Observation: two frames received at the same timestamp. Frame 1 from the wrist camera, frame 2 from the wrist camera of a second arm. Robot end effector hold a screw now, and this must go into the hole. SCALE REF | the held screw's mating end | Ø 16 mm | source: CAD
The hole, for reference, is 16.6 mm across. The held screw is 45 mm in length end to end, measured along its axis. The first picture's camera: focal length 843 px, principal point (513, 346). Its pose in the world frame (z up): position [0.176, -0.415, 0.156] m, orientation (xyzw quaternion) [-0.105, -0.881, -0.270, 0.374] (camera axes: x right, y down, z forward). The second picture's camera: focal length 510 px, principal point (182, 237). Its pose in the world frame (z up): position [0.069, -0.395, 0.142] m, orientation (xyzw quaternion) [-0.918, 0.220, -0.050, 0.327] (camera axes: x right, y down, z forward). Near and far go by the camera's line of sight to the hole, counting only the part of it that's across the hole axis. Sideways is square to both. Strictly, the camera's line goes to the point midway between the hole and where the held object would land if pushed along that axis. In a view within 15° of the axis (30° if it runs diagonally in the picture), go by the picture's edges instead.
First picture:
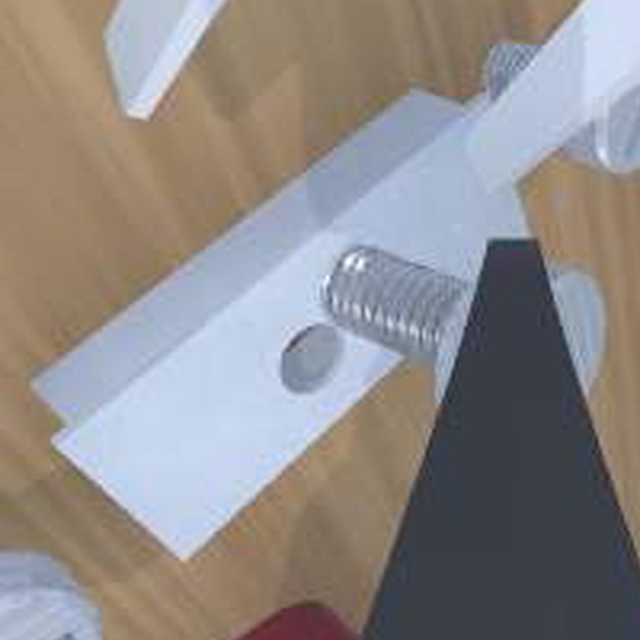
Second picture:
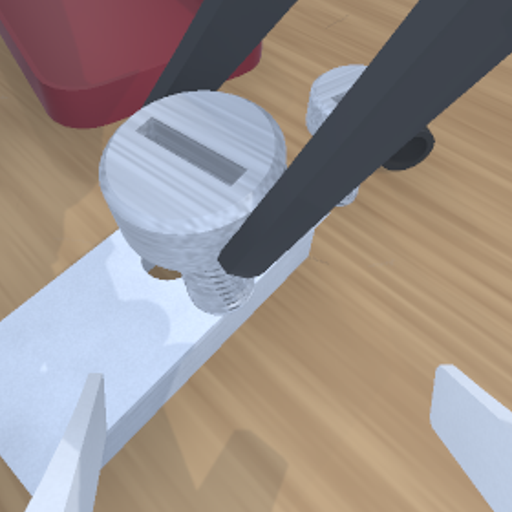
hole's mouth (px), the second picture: (168, 256)
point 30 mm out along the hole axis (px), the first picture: (402, 422)
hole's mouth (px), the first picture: (313, 359)
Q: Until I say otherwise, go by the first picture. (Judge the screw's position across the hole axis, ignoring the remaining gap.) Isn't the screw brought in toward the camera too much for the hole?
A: Yes
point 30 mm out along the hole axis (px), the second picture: (160, 184)
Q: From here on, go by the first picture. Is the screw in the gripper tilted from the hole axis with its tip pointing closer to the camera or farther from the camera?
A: closer
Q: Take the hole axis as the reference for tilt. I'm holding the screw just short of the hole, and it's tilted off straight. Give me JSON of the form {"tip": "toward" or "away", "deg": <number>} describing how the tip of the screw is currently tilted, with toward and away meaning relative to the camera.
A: {"tip": "toward", "deg": 5}
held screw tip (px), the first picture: (350, 284)
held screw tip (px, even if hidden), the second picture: (221, 285)
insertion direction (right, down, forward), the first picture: [-0.72, -0.40, 0.57]
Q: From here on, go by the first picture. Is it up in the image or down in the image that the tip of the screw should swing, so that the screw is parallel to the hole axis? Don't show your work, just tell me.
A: up
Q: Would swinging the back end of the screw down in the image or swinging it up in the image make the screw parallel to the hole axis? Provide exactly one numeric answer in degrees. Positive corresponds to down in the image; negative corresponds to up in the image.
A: 7
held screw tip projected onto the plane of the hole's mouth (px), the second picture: (220, 328)
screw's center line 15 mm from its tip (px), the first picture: (412, 309)
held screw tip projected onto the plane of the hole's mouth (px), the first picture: (287, 247)
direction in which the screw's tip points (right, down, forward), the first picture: [-0.81, -0.32, 0.49]
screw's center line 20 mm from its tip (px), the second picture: (209, 237)
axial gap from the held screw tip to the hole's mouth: 20.3 mm
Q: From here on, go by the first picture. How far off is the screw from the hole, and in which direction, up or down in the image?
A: 16.2 mm up
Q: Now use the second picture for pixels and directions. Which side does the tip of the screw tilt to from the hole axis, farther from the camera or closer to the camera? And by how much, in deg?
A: 4° farther
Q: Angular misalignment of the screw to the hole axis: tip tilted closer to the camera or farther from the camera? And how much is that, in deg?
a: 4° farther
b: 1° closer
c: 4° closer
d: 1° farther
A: a
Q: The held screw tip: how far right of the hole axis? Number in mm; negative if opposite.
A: 12.9
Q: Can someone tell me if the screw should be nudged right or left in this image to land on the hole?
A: It should be nudged left.
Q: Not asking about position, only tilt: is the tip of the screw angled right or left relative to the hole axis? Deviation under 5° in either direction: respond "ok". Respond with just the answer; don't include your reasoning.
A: right
